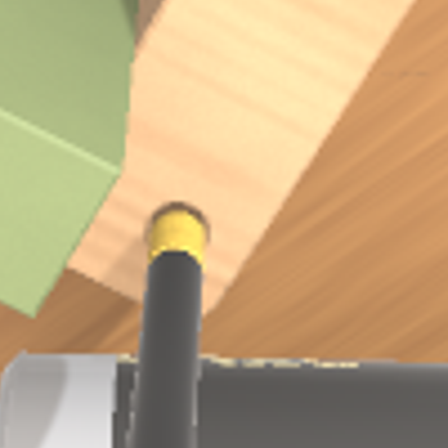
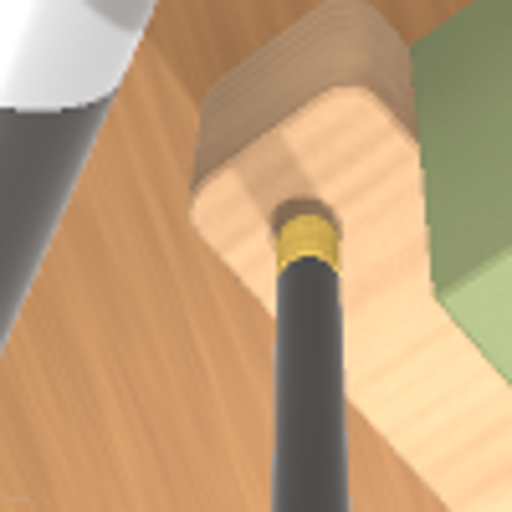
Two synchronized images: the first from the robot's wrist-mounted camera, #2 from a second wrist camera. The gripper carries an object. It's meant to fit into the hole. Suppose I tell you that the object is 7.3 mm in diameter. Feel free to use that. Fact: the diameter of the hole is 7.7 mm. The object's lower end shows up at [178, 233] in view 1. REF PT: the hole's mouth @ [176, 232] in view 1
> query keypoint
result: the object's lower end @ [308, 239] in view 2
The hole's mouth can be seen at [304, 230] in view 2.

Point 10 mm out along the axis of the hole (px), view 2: [303, 270]
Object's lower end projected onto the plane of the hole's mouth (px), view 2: [308, 233]
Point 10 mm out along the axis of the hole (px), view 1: [175, 267]
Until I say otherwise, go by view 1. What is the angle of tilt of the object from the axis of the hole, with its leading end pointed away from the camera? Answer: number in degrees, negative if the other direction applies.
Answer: 0
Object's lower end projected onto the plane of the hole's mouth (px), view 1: [178, 228]
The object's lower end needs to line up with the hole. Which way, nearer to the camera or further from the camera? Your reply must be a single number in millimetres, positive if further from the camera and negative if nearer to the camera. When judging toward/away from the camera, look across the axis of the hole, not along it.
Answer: 1
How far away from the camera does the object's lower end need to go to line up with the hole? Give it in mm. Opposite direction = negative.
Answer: 1
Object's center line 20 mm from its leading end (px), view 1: [172, 305]
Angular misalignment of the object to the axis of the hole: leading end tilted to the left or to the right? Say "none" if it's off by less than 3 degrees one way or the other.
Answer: none
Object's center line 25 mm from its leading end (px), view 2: [309, 343]
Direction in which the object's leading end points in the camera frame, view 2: [-0.01, -0.40, 0.92]
